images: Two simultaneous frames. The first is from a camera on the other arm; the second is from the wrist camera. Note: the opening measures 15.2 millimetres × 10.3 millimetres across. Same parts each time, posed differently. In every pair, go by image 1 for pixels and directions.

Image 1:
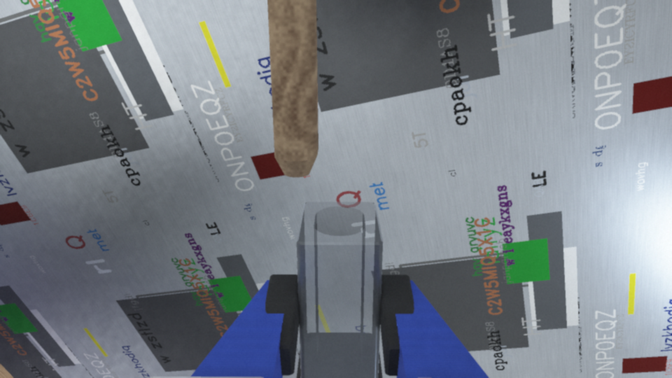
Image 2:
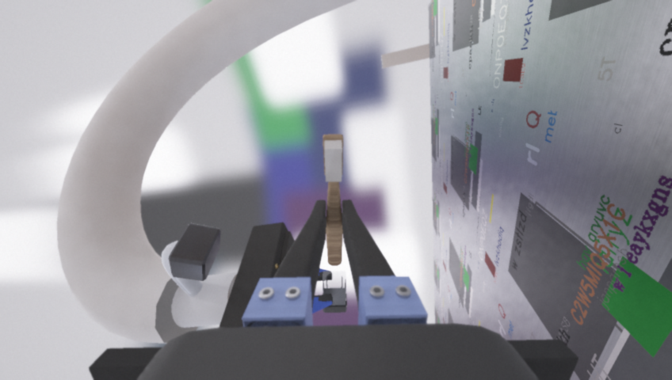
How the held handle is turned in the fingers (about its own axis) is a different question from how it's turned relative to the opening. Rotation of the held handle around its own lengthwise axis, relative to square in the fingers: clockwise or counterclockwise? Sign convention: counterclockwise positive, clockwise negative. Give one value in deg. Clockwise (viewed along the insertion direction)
0

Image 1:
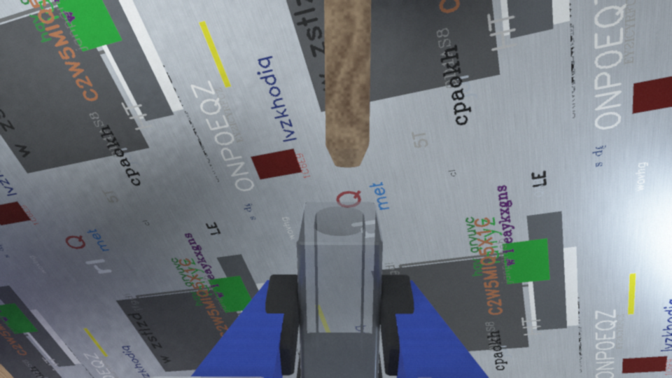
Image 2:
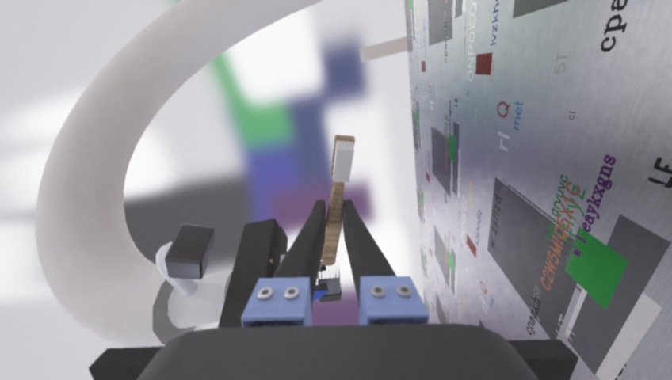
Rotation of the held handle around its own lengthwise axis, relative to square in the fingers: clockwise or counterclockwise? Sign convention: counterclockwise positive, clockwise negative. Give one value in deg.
0

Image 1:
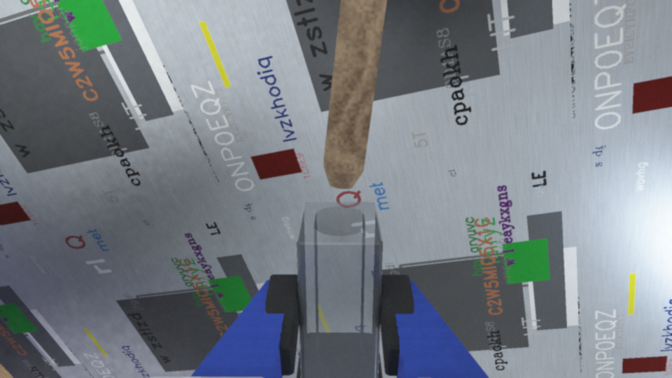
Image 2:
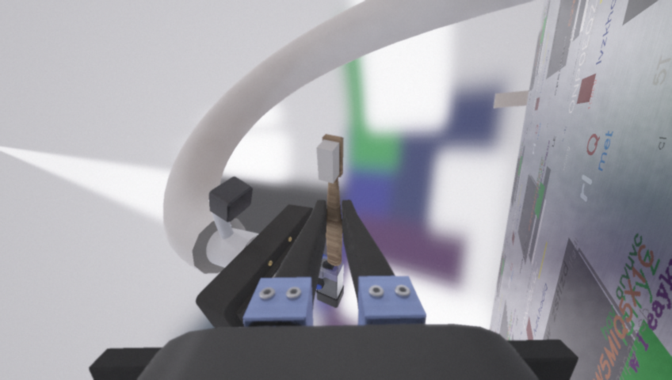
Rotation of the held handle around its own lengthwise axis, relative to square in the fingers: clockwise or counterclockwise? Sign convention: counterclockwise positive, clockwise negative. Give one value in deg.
-23
